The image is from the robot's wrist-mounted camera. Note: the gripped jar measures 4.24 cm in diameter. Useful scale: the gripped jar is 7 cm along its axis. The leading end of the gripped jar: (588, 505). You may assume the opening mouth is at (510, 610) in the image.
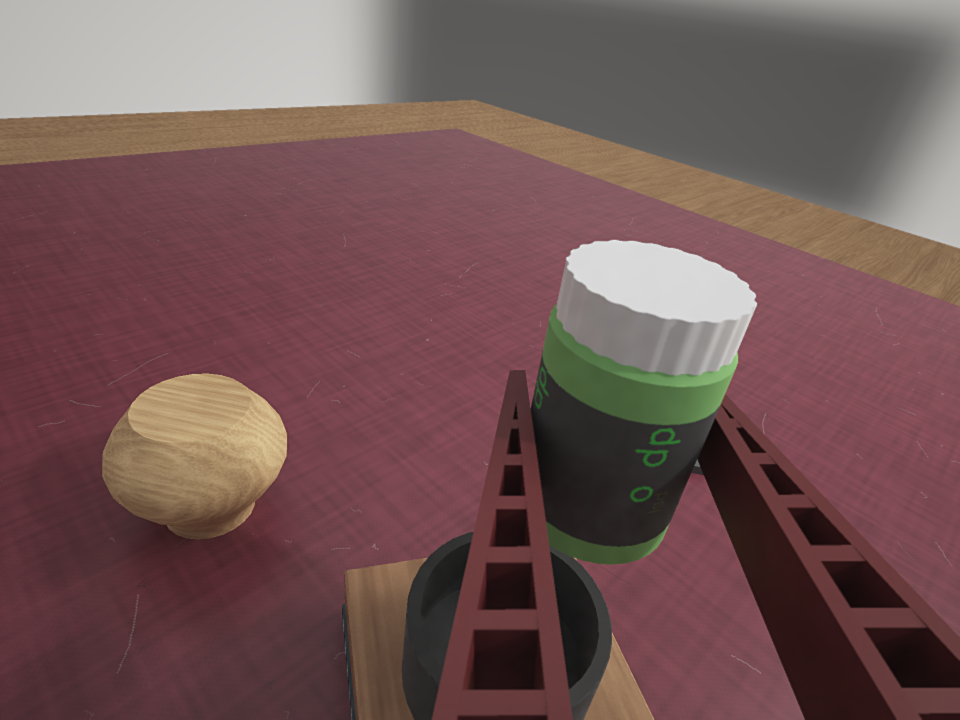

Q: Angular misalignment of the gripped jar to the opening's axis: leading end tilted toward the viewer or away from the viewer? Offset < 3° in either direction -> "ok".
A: ok

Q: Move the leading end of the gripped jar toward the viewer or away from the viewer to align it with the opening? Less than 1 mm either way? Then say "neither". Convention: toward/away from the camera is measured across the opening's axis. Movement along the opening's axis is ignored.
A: Toward

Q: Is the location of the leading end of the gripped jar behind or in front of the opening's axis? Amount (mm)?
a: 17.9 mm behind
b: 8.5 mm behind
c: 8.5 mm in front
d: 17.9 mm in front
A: a

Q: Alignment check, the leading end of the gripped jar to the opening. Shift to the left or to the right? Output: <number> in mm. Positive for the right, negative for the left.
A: -13.0

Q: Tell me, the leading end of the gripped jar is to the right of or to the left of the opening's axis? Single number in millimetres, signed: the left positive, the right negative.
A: -13.0

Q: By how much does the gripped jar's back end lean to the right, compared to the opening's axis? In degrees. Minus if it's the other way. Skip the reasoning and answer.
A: 0
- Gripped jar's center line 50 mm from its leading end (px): (634, 355)
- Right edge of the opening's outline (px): (597, 643)
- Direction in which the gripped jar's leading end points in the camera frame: [-0.11, 0.84, 0.53]
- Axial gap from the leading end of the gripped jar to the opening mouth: 31.9 mm
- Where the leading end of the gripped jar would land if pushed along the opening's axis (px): (565, 576)
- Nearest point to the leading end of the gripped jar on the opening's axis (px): (528, 537)
